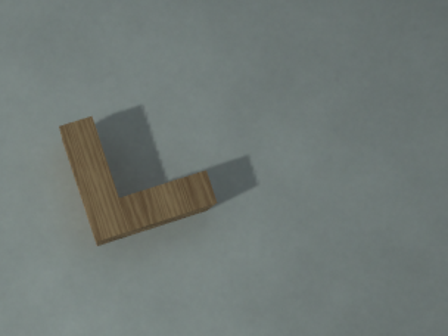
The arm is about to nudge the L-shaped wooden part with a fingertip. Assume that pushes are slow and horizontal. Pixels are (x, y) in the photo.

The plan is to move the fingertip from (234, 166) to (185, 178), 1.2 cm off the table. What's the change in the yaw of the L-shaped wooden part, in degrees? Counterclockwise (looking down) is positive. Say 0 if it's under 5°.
0
